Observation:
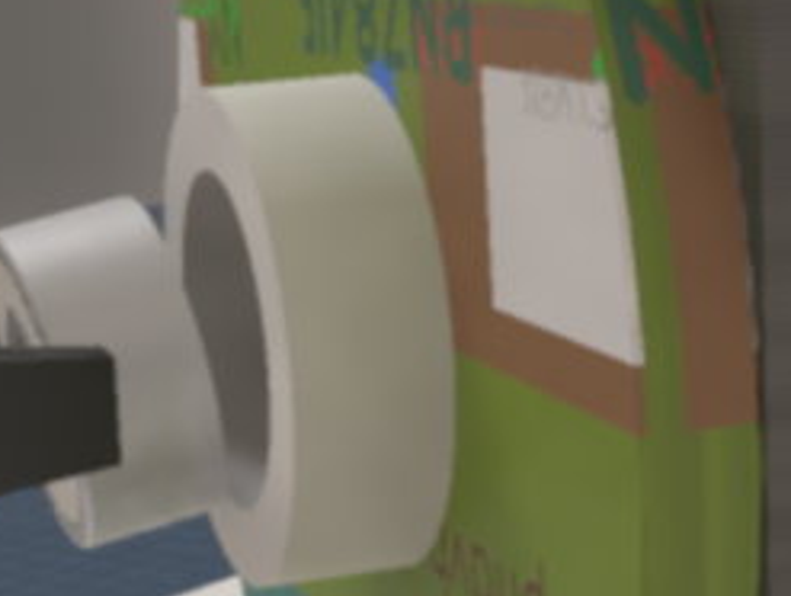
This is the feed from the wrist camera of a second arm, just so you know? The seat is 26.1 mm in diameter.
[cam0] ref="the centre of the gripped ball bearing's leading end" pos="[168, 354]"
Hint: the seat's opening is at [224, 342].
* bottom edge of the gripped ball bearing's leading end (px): [213, 508]
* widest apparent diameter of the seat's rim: 343 px
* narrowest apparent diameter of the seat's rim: 77 px
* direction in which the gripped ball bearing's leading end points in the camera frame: [0.92, -0.31, 0.23]
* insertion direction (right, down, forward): [0.95, -0.16, 0.26]
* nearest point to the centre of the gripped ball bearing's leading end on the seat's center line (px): [182, 347]
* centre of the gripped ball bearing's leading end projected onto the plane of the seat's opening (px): [210, 349]

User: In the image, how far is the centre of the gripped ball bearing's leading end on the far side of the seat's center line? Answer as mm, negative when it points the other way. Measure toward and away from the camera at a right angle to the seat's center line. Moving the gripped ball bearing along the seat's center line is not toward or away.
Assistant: 5.2

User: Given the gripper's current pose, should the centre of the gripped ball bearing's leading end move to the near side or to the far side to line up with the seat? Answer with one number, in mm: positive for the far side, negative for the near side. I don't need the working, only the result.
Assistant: -5.2

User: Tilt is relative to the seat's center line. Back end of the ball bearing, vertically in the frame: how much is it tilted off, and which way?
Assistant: 8.9°, down

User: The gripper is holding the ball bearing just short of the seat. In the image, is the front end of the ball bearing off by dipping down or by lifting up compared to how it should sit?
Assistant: up
